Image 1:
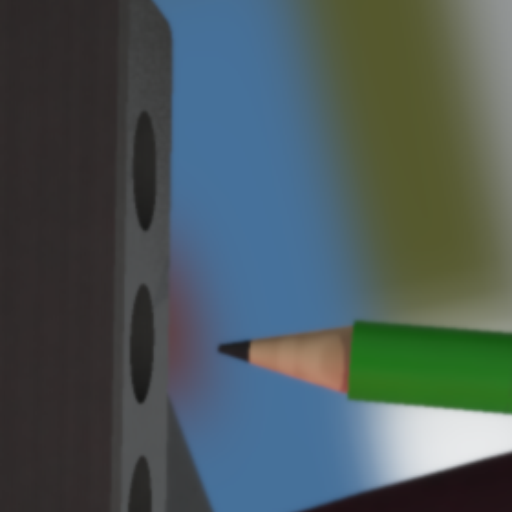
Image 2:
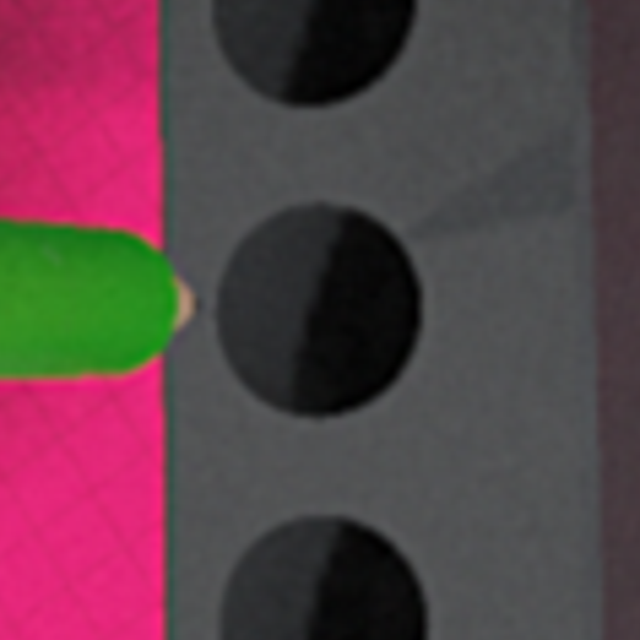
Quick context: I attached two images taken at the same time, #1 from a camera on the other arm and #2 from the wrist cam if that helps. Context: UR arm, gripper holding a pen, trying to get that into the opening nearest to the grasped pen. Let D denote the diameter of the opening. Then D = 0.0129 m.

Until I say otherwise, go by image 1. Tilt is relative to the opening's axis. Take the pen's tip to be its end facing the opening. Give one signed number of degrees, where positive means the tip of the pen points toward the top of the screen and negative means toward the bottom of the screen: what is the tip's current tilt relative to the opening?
4
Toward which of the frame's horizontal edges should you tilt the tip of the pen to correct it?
Toward the bottom edge
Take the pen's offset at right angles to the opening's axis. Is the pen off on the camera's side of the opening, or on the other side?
the camera's side
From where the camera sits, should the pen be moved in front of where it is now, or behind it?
behind
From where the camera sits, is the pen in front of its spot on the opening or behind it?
in front
